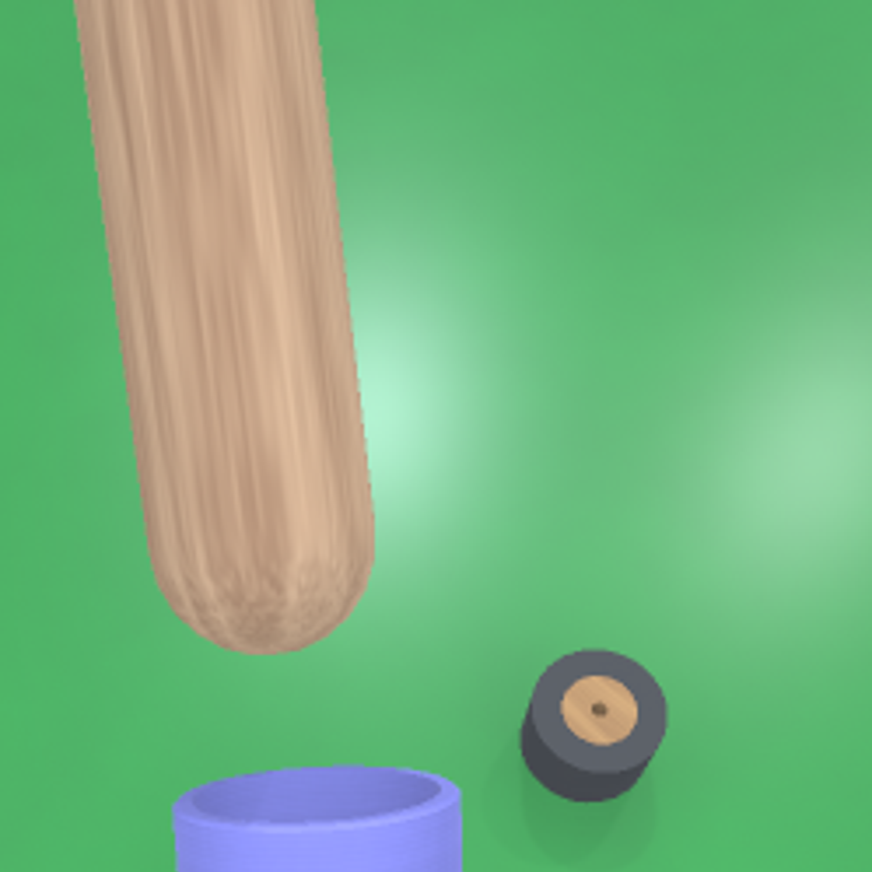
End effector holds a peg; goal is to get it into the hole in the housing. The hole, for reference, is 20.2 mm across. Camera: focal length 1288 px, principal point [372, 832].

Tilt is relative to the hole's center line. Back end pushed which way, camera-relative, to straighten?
Toward the camera.

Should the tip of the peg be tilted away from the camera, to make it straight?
Yes

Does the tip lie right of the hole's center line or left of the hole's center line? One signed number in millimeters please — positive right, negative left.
-2.6

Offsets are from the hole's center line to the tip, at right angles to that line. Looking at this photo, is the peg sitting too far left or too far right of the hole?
It's sitting too far left.

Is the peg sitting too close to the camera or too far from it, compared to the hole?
Too far

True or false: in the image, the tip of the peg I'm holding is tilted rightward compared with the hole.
True

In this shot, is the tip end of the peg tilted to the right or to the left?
It's tilted to the right.
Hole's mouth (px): [316, 792]
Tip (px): [276, 653]
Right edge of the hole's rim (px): [439, 785]
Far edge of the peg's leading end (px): [277, 653]
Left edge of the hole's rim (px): [192, 800]
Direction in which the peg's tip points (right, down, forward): [0.12, 0.99, 0.11]
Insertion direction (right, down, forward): [0.04, 0.97, 0.24]
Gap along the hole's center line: 11.1 mm
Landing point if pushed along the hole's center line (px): [284, 785]
